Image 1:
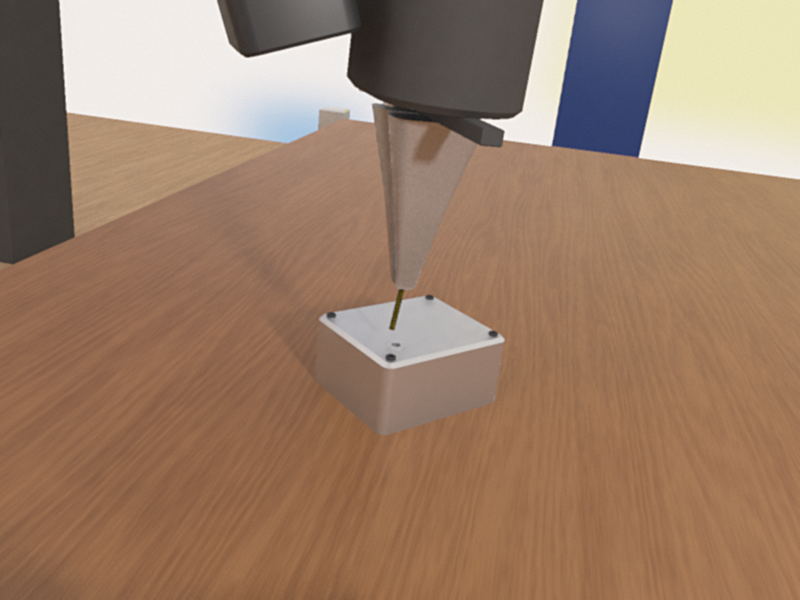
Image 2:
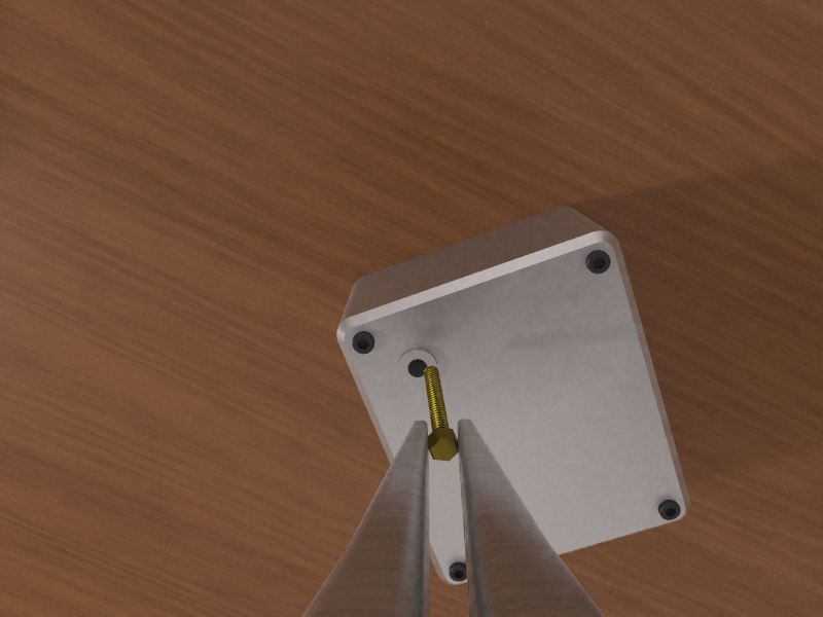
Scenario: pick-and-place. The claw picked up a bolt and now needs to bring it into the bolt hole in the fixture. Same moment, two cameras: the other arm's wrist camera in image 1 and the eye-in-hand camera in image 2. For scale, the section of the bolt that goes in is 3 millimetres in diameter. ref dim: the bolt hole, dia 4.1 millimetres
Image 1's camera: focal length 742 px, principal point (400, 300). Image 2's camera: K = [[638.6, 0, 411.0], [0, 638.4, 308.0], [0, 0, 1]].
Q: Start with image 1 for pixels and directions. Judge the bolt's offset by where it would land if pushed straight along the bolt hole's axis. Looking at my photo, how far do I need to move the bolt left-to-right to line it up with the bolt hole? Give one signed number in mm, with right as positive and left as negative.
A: +3 mm
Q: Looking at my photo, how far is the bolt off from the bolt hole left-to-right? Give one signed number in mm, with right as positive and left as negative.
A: -3 mm
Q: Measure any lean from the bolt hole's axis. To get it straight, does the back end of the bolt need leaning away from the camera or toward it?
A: Toward the camera
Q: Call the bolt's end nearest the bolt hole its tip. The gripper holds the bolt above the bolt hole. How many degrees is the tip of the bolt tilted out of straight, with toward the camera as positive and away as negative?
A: +7.0°
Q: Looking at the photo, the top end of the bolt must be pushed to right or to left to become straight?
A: left
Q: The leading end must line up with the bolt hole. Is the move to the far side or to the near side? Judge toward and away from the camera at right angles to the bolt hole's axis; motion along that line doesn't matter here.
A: Near side
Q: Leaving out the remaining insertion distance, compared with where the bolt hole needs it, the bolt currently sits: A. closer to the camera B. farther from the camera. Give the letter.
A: B
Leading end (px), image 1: (391, 329)
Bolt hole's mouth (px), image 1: (396, 344)
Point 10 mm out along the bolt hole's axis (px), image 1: (398, 324)
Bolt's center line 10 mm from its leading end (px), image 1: (396, 308)
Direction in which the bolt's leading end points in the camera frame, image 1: [-0.24, 0.94, 0.25]
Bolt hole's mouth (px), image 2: (417, 368)
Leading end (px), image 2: (431, 371)
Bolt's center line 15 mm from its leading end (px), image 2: (438, 417)
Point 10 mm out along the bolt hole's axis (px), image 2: (417, 388)
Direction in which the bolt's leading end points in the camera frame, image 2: [-0.06, -0.46, 0.89]
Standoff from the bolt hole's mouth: 6 mm
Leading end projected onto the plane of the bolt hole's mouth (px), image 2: (430, 359)
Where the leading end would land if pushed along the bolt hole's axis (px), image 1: (390, 342)
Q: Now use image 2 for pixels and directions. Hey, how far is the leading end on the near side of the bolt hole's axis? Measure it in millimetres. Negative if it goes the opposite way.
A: 2
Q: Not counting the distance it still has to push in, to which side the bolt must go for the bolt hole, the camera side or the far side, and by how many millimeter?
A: To the far side, 2 mm.
